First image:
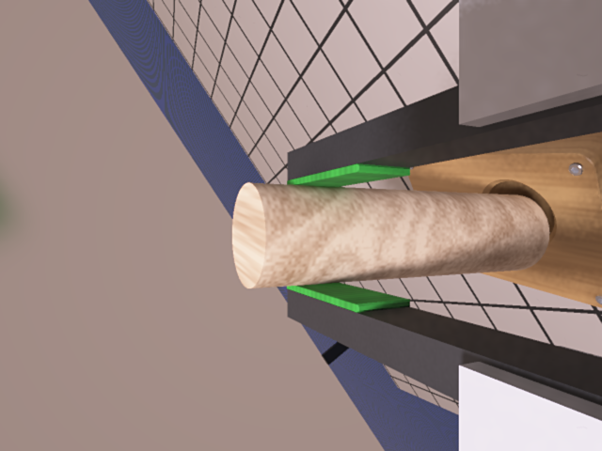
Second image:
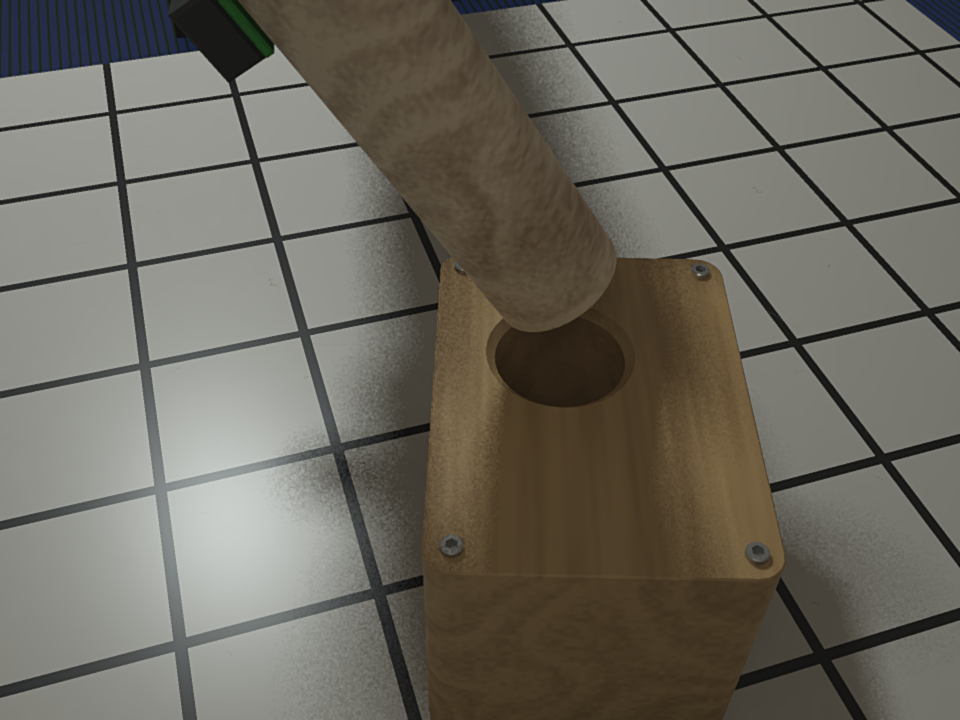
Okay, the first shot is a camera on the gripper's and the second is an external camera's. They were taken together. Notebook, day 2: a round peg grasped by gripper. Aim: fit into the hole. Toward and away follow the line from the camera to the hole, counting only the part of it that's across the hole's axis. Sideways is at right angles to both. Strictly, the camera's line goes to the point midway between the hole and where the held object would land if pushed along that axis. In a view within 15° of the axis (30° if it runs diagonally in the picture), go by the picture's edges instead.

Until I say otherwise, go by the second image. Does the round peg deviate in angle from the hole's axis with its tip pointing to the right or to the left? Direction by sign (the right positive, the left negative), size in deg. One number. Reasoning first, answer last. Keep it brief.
Tip at x=556, y=278
50 mm back along its center line: x=430, y=110
If it were straight, that would be at x=575, y=70
The difference has a component of 141.6 px to the left
At about 5.44 px/mm, that's 141.6 / 5.44 = 26.0 mm
Its rear end leans asin(26.0 / 50) = 31° that way, so its tip points to the right
Answer: 31
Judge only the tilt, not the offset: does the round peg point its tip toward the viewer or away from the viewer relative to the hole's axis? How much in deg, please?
7° away
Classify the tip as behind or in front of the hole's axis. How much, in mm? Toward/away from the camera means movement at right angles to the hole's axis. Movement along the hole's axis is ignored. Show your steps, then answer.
The second image: tip at x=556, y=278, hole at x=560, y=352
The first image: tip at x=513, y=232, hole at x=516, y=214
Let g be the gap along the axis, d the offset away from the second image's camera, and s the offset to the right in the second image
s ≈ -2.4 mm
In the second image it looks 15.7 mm out along the axis: 0.71 g + 0.7 d + 0.01 s = 15.7
In the first image it looks 5.5 mm out along the axis: 0.75 g - 0.46 d + 0.48 s = 5.5
Solving: g = 14.0 mm, d = 8.3 mm
Answer: 8.3 mm behind
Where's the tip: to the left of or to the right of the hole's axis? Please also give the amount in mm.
2.4 mm left
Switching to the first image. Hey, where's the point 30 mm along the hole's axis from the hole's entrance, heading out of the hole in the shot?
x=468, y=254
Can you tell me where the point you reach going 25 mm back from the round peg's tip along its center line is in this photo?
x=465, y=233
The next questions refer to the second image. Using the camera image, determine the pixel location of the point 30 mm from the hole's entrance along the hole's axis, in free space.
x=571, y=245
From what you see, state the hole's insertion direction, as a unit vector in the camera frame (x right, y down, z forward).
[-0.02, 0.70, 0.71]
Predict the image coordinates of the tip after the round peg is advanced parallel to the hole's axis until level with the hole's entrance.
x=552, y=325
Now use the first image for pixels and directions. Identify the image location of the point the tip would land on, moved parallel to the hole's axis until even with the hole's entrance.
x=535, y=213
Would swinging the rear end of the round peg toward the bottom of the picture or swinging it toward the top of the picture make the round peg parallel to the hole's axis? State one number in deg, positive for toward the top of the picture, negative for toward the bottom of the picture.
-25
